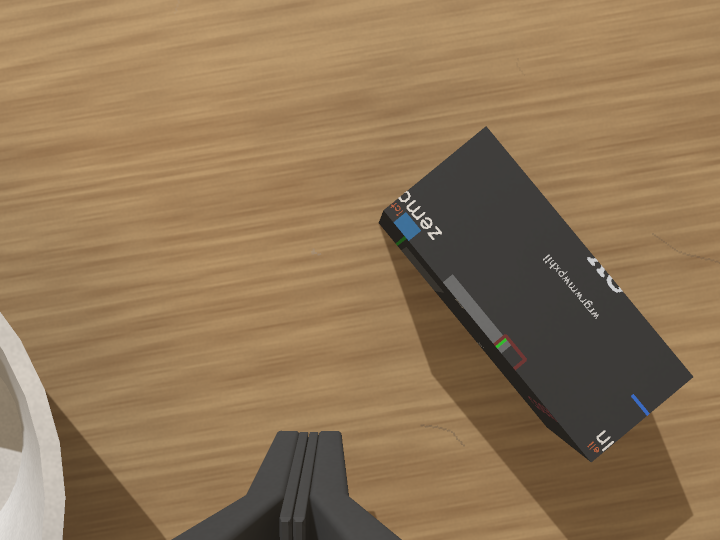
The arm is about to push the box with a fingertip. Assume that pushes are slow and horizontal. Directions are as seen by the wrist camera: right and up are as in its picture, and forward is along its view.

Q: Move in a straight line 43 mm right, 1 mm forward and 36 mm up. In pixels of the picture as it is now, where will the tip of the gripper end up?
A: [506, 304]

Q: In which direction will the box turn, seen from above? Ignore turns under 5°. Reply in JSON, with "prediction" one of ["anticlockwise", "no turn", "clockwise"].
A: {"prediction": "no turn"}

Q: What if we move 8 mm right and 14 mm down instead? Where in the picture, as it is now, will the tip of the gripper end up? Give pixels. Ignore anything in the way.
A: [346, 535]
